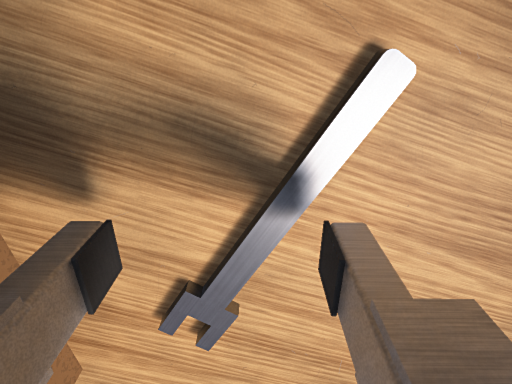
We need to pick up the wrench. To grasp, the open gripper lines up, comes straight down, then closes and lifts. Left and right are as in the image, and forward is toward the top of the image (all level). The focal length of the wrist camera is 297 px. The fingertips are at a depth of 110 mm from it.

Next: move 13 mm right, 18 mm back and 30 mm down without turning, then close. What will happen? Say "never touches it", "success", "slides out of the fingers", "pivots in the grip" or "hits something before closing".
success

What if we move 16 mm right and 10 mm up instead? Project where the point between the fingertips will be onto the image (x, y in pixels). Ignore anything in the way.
(263, 262)

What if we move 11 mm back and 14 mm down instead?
(224, 246)

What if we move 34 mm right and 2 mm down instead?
(310, 242)

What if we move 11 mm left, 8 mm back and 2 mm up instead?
(189, 264)

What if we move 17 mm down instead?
(223, 221)

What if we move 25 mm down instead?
(225, 211)

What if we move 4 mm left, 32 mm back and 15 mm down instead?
(217, 282)
